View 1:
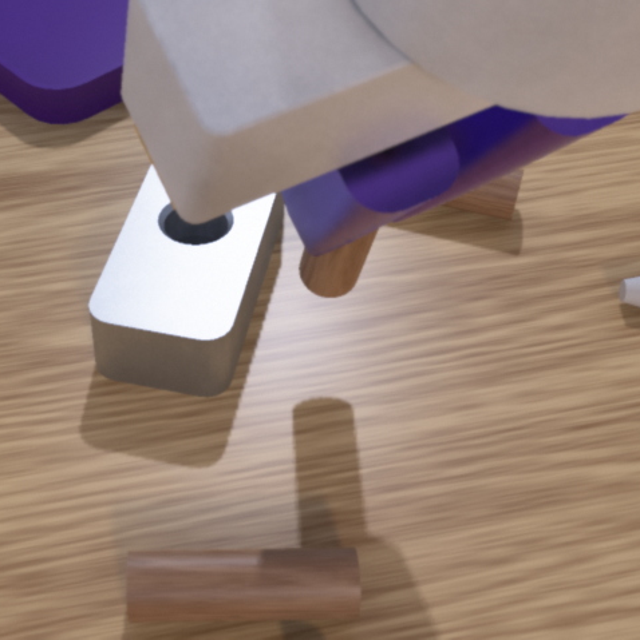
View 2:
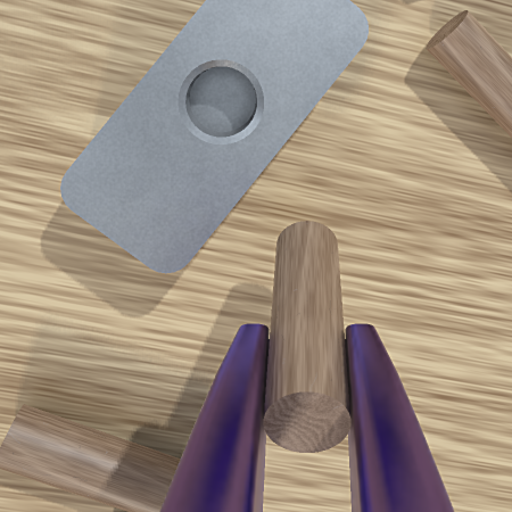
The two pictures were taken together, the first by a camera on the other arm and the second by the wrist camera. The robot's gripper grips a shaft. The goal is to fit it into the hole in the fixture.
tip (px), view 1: (328, 270)
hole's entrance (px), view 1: (196, 219)
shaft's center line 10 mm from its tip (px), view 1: (334, 254)
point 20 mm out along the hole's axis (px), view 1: (195, 163)
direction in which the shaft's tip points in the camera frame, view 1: [-0.03, 0.38, 0.92]
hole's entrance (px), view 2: (221, 102)
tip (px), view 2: (307, 246)
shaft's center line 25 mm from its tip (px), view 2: (307, 318)
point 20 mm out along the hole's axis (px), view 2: (218, 107)
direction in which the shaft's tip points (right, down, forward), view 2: [0.00, -0.41, 0.91]
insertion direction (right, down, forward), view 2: [-0.11, -0.06, 0.99]
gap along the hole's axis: 3.1 mm
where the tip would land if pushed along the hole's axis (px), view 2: (305, 243)
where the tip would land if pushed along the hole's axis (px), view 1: (327, 279)
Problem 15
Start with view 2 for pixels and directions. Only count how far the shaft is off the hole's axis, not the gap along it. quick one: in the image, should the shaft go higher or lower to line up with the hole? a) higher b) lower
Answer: a
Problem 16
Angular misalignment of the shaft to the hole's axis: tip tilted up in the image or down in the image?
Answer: up
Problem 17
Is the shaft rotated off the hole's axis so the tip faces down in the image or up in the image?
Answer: up
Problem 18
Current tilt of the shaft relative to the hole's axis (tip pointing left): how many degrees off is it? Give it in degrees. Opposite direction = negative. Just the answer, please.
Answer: -6
